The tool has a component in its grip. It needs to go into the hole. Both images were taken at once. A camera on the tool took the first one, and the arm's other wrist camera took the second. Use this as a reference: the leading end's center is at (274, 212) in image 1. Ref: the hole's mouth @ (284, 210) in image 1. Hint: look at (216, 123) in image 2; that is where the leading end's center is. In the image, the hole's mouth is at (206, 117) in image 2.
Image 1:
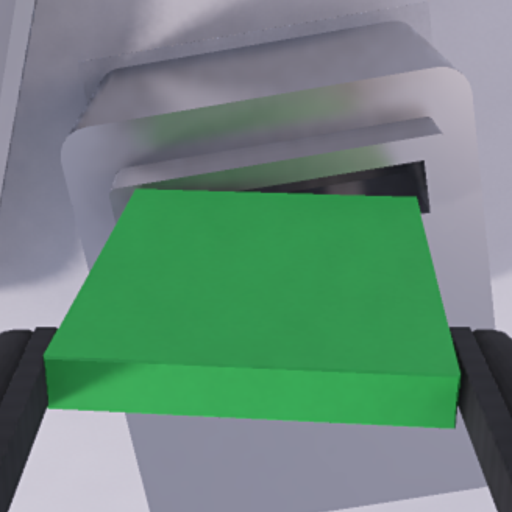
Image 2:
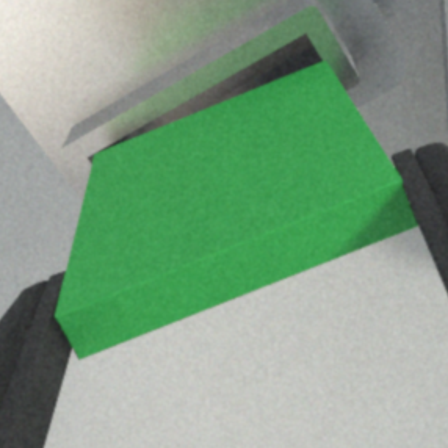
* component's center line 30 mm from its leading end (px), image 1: (256, 336)
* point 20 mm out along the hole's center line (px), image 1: (294, 280)
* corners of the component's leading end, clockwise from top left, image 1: (136, 188), (416, 196), (413, 236), (137, 226)
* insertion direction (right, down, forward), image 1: [-0.02, -0.30, 0.95]
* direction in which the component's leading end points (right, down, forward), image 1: [0.08, -0.32, 0.94]
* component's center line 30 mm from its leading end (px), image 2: (230, 225)
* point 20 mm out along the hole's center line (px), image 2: (198, 184)
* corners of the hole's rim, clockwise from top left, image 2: (86, 157), (306, 33), (331, 75), (114, 195)
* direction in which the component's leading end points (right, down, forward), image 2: [-0.07, -0.27, 0.96]
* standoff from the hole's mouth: 2.0 mm
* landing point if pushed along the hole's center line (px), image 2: (217, 117)
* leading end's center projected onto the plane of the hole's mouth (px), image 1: (273, 206)
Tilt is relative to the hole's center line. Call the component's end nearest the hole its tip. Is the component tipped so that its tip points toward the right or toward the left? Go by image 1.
Its tip points toward the right.
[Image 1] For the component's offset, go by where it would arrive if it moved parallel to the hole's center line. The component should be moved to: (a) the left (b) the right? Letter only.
b
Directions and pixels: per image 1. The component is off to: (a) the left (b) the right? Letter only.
a
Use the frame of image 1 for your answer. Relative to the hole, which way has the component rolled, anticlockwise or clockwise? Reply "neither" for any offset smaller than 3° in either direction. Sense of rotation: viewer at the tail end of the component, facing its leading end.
clockwise
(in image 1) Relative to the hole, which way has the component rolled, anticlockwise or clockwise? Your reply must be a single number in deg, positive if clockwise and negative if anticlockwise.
+9.7
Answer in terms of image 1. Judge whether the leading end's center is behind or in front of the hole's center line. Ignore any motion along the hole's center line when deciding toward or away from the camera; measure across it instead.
in front
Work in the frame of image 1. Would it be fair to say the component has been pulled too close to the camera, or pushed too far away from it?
pulled
